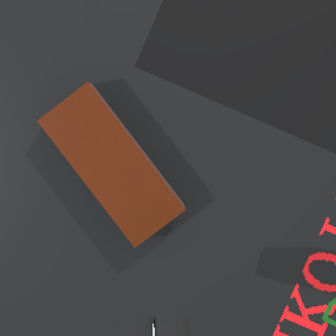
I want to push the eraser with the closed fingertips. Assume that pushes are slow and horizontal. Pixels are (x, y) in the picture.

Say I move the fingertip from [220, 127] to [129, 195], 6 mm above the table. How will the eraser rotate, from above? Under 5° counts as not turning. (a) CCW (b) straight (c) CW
c
